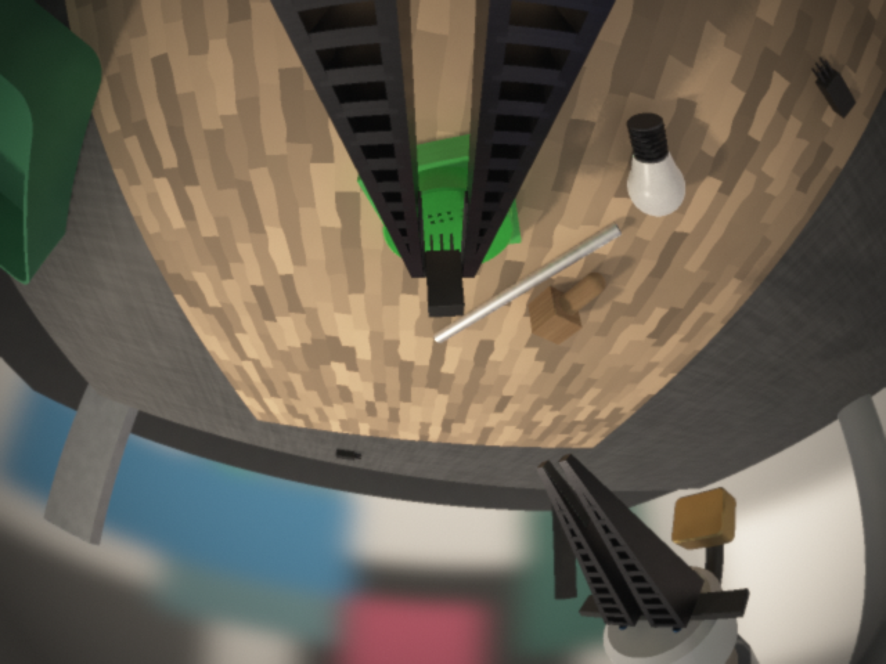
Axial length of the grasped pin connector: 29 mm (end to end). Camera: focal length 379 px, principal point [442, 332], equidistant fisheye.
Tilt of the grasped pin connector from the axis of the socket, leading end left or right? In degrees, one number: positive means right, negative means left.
-2
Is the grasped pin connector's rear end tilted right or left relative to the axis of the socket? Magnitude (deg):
Right, 2°
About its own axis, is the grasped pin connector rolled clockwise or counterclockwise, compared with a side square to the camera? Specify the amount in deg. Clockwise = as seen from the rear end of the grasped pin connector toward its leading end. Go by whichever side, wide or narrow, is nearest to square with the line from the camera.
Clockwise, 2°
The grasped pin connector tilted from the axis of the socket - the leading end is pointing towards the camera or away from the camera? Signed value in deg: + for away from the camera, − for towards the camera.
-2
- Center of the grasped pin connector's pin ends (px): [441, 237]
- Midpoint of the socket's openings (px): [440, 218]
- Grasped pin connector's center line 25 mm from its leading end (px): [445, 300]
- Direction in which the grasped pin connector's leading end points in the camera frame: [-0.06, -0.92, 0.38]
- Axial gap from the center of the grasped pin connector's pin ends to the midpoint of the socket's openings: 9 mm
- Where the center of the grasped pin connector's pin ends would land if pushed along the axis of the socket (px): [440, 219]
